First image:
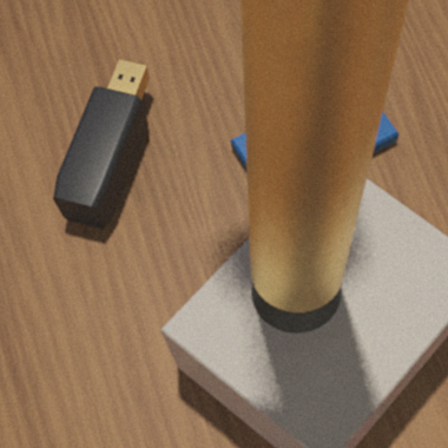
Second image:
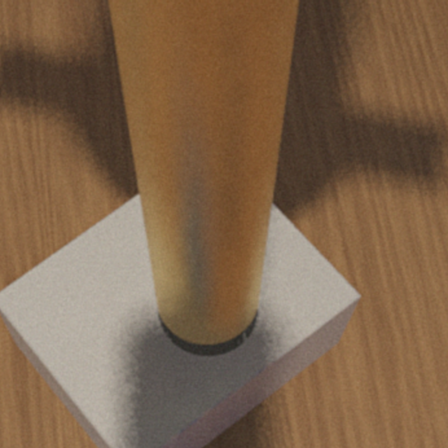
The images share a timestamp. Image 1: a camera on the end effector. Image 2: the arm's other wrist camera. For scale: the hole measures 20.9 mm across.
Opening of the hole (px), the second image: [208, 310]
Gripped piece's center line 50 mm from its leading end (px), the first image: [312, 113]
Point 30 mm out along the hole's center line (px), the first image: [298, 219]
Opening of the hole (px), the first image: [296, 291]
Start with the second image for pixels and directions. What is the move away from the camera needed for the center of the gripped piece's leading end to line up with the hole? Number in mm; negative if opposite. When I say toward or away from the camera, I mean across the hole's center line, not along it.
1.1
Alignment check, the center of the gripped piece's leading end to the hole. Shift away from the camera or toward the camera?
Away
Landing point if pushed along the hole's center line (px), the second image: [206, 315]
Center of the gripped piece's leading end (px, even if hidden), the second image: [207, 301]
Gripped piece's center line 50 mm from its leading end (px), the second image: [205, 133]
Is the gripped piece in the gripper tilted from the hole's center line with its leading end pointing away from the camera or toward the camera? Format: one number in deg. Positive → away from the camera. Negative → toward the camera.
0
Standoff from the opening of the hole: 6.1 mm
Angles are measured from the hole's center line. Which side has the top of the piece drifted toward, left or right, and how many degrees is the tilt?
Left, 2°
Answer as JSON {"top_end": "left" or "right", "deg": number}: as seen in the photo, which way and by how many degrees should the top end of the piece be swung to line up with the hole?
{"top_end": "right", "deg": 2}
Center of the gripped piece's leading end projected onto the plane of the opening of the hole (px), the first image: [296, 286]
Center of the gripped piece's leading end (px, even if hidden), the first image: [296, 274]
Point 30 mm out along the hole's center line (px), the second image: [213, 230]
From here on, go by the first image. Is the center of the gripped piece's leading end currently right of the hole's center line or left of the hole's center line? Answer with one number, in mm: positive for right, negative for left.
0.0
